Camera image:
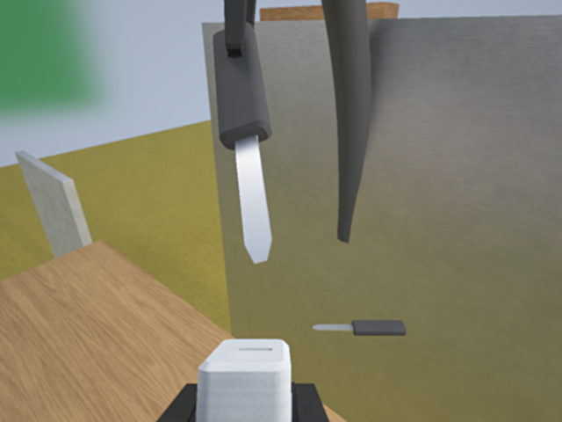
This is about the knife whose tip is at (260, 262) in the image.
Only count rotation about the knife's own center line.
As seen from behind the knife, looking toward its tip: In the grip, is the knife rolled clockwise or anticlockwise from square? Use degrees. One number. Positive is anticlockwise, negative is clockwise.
-15

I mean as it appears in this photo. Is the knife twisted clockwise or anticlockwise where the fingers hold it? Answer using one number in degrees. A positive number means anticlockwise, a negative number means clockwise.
15

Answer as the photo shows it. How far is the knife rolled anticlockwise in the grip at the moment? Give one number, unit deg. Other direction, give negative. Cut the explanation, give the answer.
15
